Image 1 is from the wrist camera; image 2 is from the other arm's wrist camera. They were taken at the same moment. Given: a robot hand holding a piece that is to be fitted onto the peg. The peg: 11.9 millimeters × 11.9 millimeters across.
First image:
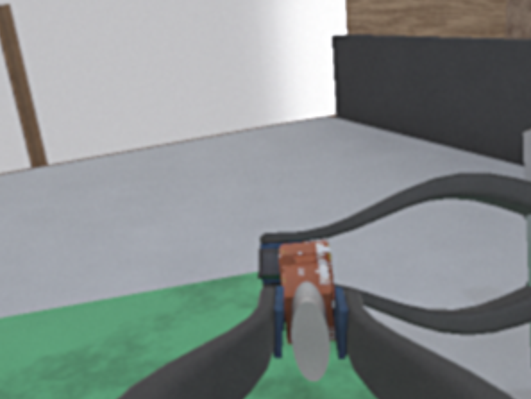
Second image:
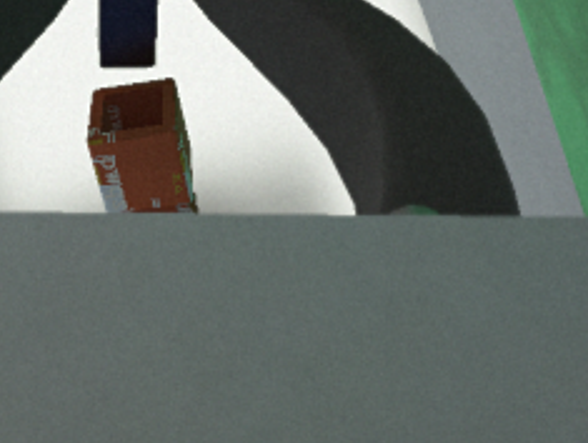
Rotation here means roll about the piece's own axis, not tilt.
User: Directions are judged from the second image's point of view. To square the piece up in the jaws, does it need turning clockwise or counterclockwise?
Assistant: counterclockwise
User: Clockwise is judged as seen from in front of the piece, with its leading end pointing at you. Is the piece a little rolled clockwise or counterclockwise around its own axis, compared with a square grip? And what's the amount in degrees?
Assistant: 6.4 degrees clockwise
